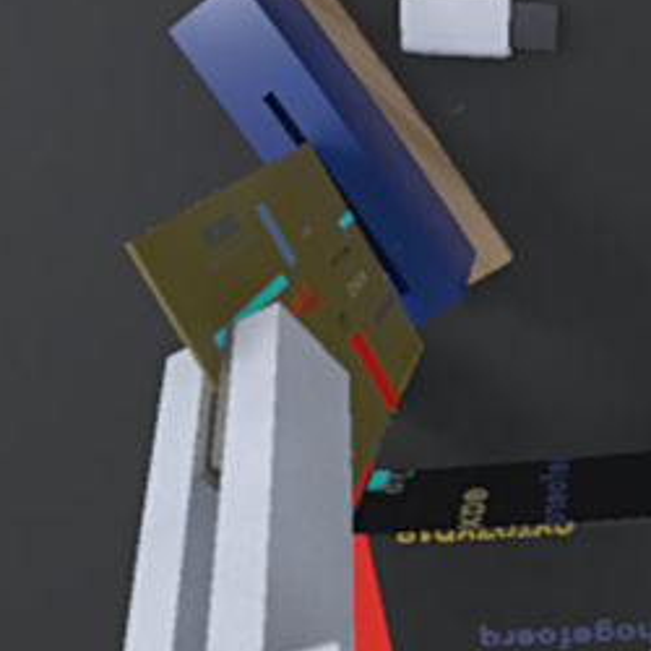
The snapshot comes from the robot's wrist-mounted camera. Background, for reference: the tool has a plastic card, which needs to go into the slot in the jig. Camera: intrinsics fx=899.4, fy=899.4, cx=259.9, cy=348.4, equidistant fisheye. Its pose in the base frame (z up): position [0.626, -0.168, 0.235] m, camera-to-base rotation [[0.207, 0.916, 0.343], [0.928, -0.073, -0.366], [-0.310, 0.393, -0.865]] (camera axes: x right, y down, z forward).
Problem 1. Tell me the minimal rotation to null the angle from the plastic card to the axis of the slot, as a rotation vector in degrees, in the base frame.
[-1, 2, 0]

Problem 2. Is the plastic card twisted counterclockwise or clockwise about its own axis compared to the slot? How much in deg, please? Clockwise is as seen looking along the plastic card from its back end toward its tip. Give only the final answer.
5° clockwise

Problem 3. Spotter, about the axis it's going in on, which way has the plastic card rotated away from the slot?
Clockwise

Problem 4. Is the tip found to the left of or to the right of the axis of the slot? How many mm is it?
7 mm right

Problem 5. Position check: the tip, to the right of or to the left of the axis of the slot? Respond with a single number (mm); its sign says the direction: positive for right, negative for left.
7

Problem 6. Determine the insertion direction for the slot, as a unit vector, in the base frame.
[0.00, 0.00, -1.00]

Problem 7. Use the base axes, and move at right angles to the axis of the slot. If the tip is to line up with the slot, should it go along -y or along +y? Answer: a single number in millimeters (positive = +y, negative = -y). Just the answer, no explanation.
-5

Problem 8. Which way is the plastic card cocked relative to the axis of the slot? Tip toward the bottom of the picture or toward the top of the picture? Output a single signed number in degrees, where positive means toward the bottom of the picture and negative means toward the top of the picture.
1

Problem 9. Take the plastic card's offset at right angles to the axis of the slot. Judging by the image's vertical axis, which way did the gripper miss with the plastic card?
Down

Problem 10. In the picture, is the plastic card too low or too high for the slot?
It's too low in the picture.
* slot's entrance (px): [338, 194]
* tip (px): [366, 246]
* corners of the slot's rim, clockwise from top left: [261, 98], [272, 90], [413, 291], [402, 298]
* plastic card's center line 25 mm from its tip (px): [338, 278]
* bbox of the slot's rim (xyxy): [261, 90, 413, 298]
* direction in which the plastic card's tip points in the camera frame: [0.34, -0.37, 0.87]
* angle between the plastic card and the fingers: 28°
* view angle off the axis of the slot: 19°
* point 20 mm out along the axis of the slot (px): [316, 217]
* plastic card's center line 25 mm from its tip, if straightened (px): [341, 282]
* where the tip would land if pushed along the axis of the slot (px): [368, 243]
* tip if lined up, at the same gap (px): [336, 197]
